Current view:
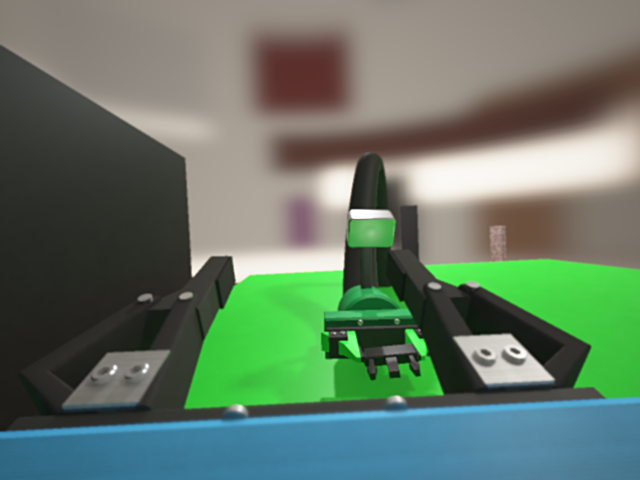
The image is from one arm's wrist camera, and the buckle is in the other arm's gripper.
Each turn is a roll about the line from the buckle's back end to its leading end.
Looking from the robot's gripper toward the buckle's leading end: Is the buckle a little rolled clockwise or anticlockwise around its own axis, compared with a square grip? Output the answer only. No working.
clockwise
